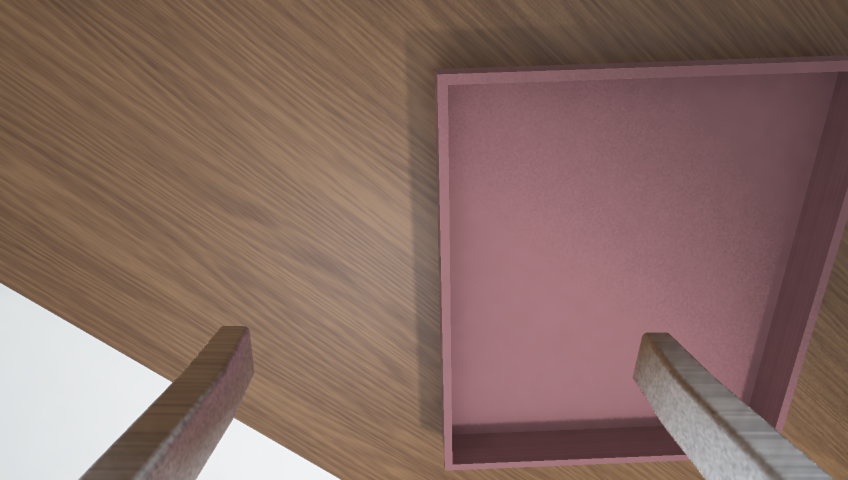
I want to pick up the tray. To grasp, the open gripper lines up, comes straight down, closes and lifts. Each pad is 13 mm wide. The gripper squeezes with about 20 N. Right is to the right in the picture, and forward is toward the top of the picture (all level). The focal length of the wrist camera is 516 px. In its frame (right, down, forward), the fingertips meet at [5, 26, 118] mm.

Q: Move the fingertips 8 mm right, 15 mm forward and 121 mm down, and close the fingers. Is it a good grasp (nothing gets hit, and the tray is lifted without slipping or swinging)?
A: Yes.

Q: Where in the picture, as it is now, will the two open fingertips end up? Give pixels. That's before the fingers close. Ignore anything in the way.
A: [346, 157] and [548, 163]

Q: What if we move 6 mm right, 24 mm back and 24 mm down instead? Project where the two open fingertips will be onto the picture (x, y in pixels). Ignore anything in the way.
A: [309, 372] and [612, 375]

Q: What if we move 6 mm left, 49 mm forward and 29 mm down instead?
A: [232, 107] and [595, 118]

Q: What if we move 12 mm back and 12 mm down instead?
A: [271, 363] and [611, 367]

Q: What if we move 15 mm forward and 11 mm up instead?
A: [226, 320] and [671, 326]

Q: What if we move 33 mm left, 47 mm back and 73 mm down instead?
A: [236, 342] and [461, 345]

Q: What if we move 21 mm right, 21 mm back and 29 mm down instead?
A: [361, 352] and [656, 356]
